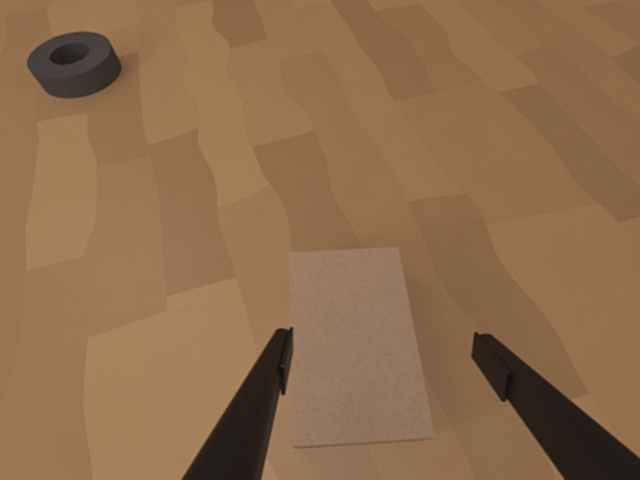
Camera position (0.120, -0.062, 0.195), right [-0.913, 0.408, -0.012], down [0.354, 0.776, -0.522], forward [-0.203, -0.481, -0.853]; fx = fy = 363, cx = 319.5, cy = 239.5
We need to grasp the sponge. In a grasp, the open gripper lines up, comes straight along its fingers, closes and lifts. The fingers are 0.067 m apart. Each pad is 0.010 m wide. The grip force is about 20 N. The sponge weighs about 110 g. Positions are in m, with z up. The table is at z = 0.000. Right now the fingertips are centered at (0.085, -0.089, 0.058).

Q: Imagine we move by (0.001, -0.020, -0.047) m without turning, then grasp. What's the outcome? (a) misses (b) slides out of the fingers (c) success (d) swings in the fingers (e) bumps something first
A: c

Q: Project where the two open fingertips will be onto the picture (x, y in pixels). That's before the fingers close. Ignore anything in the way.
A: (284, 331) and (415, 335)
